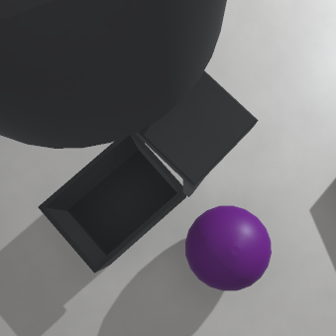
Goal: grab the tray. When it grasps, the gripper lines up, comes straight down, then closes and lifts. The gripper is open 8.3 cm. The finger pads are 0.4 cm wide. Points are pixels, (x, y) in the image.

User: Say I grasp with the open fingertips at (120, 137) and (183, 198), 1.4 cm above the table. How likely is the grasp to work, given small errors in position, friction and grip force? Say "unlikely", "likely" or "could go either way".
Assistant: could go either way
